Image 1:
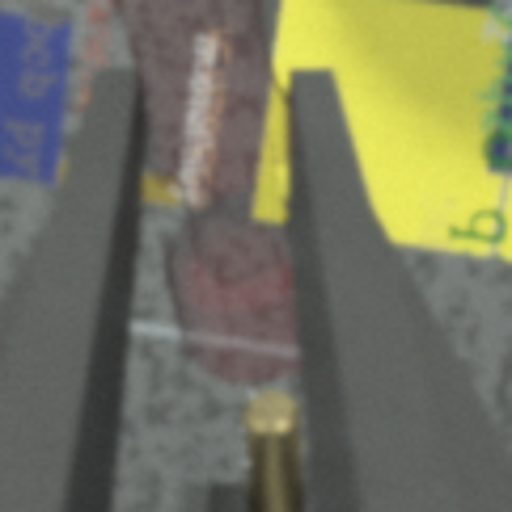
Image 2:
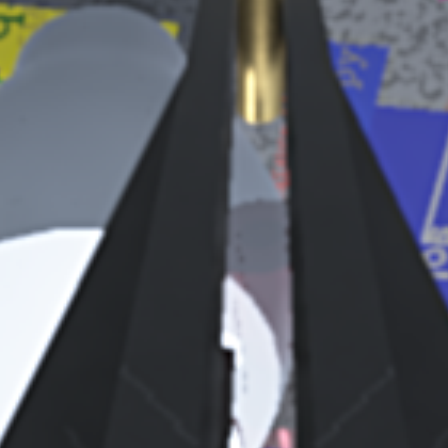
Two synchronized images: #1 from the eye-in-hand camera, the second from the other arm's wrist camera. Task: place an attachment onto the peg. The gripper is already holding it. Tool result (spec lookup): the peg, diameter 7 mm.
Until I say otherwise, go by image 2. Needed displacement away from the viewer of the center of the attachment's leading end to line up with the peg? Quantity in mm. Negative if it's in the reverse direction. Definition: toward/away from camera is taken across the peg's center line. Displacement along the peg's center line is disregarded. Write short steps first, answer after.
Image 2: leading end at (261, 233), peg at (259, 113)
Image 1: leading end at (261, 321), peg at (271, 406)
Let g be the gap along the axis, d the offset away from image 2's camera, and s the offset to the right in image 2
s ≈ 0.5 mm
In image 2 it looks 17.1 mm out along the axis: 0.85 g - 0.53 d = 17.1
In image 1 it looks 9.1 mm out along the axis: 0.74 g + 0.67 d + 0.01 s = 9.1
Solving: g = 16.9 mm, d = -5.1 mm
Answer: +5.1
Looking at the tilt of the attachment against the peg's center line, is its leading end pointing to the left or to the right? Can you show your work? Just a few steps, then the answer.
Leading end at (261, 233)
30 mm back along its center line: (282, 411)
If it were straight, that would be at (260, 397)
The difference has a component of 22.6 px to the right
At about 6.4 px/mm, that's 22.6 / 6.4 = 3.5 mm
Its rear end leans asin(3.5 / 30) = 7° that way, so its leading end points to the left
Answer: Left
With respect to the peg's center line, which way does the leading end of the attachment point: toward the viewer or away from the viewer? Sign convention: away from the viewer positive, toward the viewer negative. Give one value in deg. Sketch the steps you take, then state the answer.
Leading end at (261, 233)
30 mm back along its center line: (282, 411)
If it were straight, that would be at (260, 397)
The difference has a component of 15.4 px toward the viewer
At about 5.35 px/mm, that's 15.4 / 5.35 = 2.9 mm
Its rear end leans asin(2.9 / 30) = 6° that way, so its leading end points away from the viewer
Answer: +6
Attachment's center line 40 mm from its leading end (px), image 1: (197, 36)
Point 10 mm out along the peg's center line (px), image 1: (267, 339)
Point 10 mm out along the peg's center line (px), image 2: (258, 171)
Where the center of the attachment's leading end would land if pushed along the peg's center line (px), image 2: (262, 133)
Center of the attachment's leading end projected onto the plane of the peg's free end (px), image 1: (268, 438)
